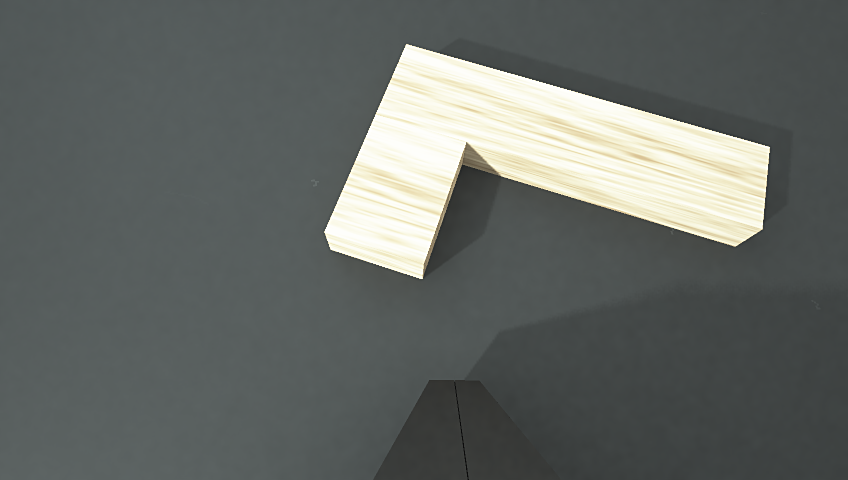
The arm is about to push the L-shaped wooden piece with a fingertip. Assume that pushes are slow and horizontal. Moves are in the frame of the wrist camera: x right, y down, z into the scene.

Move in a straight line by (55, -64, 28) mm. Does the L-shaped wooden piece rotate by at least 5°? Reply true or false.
true

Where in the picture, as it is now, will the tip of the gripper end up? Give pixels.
(651, 130)

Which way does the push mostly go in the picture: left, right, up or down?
up
